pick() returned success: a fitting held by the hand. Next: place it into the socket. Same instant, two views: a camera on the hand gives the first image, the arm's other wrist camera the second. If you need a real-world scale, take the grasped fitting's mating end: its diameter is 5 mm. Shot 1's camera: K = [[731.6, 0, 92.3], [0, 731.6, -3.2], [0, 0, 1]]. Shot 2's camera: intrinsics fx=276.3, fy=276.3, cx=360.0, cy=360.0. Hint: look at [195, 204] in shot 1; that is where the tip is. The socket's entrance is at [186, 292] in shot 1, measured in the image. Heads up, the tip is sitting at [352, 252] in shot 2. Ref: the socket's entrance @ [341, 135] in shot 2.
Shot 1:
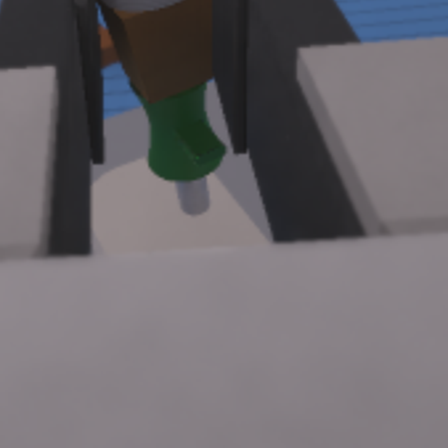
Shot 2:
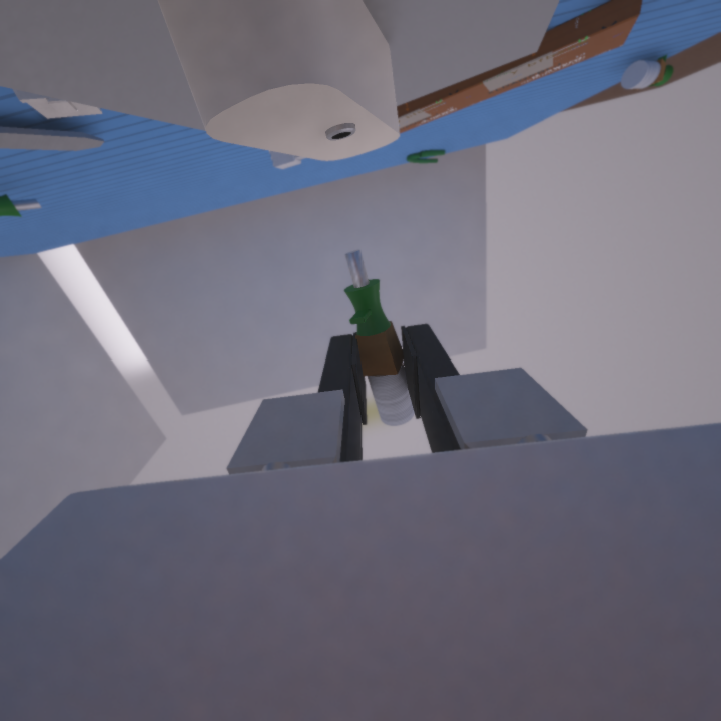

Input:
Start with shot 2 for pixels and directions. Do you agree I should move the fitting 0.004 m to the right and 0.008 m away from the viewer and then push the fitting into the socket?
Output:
No. Tilt the fitting's back end 3.7° to the left, pivoting on its tip. Then make that move, and push it straight in.
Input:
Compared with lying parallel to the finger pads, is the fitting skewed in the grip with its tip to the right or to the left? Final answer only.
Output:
left
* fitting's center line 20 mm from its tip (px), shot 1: [175, 106]
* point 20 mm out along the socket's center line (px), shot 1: [175, 214]
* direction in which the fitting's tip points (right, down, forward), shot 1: [0.21, 0.87, 0.45]
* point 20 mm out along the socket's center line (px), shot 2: [356, 214]
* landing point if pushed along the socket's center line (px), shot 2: [326, 130]
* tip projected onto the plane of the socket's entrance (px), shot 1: [209, 327]
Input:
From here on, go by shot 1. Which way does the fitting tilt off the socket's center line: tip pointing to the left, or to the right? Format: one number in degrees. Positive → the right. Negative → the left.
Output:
+3.7
